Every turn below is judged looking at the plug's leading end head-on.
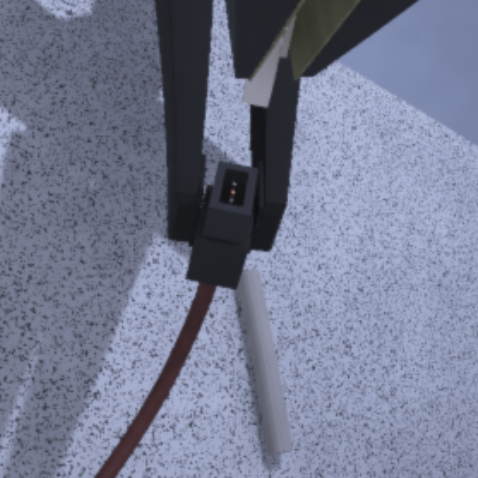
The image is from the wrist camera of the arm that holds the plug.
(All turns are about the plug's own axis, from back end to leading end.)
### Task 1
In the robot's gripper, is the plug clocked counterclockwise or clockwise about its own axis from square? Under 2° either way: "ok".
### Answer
counterclockwise
